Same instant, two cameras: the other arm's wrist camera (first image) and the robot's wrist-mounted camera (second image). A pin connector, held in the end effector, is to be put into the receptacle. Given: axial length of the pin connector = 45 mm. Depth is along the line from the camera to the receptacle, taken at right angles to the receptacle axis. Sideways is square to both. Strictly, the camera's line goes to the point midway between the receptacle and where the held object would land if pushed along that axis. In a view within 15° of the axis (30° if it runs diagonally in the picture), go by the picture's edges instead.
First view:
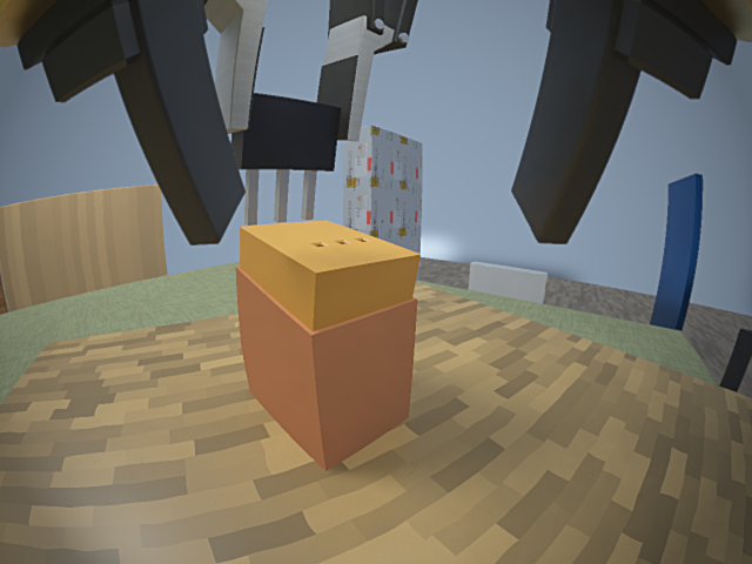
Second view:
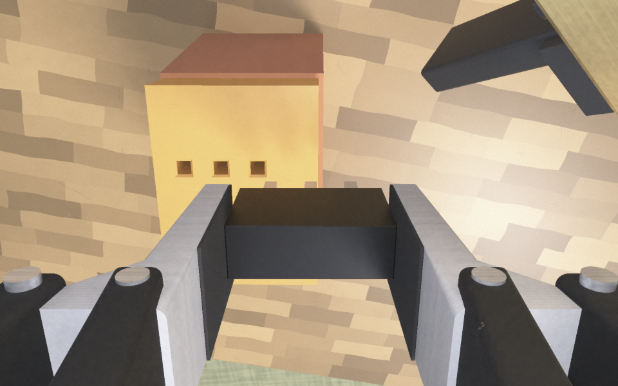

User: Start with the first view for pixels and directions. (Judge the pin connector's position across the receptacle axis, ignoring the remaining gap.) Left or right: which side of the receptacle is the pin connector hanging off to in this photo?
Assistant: left

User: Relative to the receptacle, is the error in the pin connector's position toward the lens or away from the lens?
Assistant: Toward the lens

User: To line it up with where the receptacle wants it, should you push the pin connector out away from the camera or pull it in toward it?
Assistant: Push out

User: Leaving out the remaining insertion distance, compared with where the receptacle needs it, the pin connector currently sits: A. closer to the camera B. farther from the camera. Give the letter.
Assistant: A
